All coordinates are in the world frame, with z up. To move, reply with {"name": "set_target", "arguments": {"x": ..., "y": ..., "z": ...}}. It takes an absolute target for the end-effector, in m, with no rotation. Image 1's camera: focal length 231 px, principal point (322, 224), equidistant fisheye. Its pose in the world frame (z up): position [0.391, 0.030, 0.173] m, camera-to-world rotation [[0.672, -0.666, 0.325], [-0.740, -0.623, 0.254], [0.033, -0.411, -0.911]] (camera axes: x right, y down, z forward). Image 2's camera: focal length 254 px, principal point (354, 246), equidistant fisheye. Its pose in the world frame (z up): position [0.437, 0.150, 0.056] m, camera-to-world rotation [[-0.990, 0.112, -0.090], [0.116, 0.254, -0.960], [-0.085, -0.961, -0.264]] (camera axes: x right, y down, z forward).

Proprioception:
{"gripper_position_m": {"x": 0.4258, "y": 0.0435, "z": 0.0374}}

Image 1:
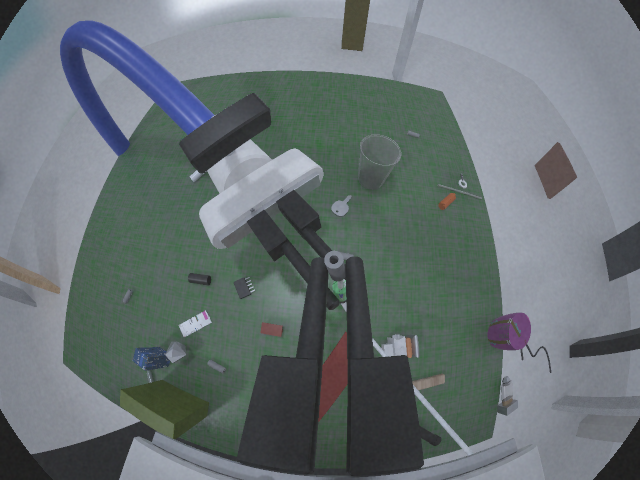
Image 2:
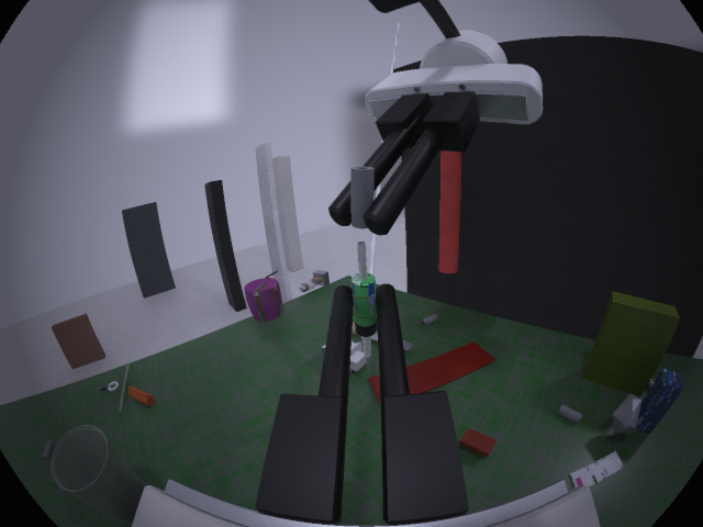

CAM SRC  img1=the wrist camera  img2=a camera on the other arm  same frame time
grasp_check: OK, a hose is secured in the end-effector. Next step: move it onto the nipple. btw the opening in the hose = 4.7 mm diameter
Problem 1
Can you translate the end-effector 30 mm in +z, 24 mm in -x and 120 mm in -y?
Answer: {"name": "set_target", "arguments": {"x": 0.4018, "y": -0.0765, "z": 0.0674}}
